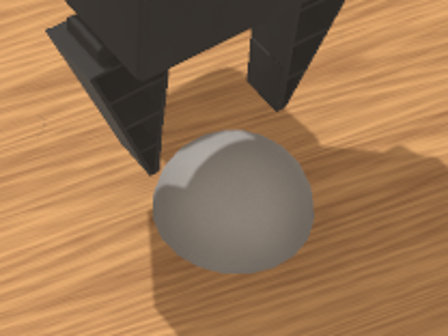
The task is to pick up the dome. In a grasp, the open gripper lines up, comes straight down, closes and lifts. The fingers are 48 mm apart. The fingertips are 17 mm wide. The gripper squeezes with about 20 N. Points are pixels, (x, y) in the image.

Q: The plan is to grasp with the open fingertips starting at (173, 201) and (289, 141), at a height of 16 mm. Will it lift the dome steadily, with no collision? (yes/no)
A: no
